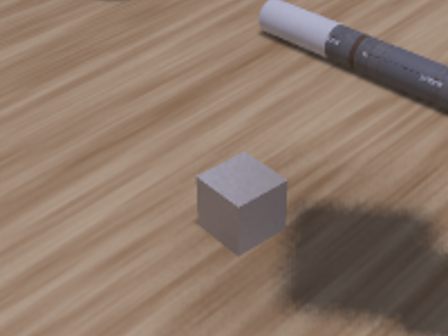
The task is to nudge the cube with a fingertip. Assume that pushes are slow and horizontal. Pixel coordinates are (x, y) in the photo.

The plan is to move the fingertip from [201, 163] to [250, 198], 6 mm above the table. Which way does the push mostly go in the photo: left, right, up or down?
right

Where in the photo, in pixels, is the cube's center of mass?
[241, 203]

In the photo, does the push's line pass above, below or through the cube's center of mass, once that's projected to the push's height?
Above it

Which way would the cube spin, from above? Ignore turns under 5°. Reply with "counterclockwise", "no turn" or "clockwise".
clockwise
